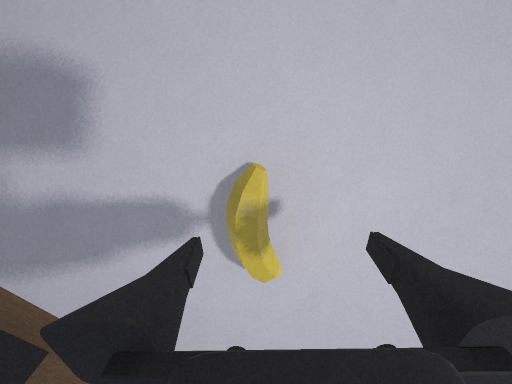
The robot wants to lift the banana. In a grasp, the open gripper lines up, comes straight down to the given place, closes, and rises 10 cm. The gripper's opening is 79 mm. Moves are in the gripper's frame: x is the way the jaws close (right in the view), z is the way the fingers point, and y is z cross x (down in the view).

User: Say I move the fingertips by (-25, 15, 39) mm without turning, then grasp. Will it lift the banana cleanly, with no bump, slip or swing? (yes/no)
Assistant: yes
